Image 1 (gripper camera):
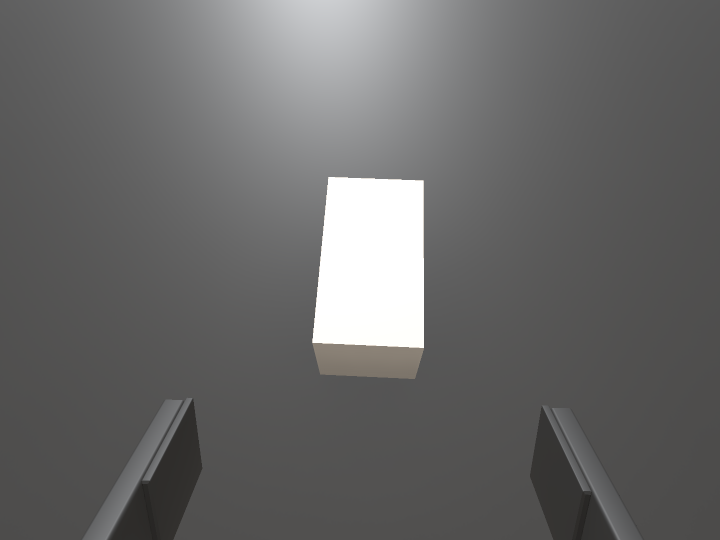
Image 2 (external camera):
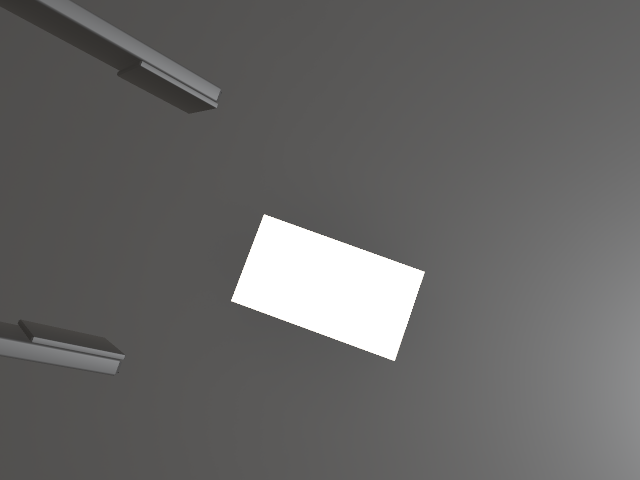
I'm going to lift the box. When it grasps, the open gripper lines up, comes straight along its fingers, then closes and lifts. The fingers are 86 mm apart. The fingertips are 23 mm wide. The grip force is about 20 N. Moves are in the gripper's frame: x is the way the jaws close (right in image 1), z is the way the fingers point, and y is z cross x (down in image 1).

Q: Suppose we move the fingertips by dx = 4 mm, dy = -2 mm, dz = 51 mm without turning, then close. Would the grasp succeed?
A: Yes
